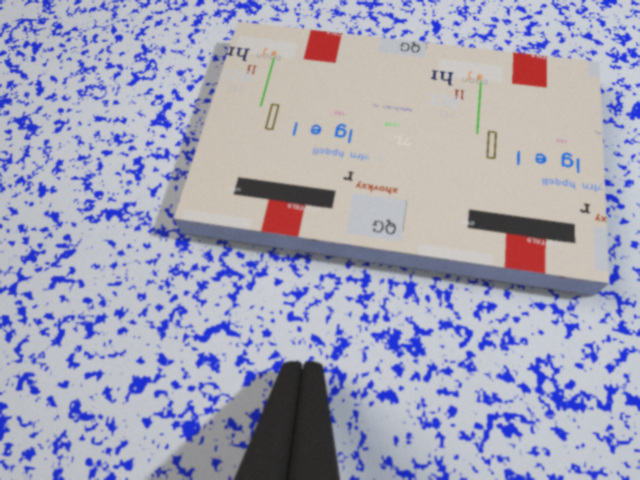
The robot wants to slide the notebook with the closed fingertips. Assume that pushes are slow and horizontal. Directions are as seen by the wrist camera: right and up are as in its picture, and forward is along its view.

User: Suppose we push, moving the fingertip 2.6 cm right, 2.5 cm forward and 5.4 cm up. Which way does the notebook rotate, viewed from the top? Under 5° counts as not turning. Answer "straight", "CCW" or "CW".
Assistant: straight
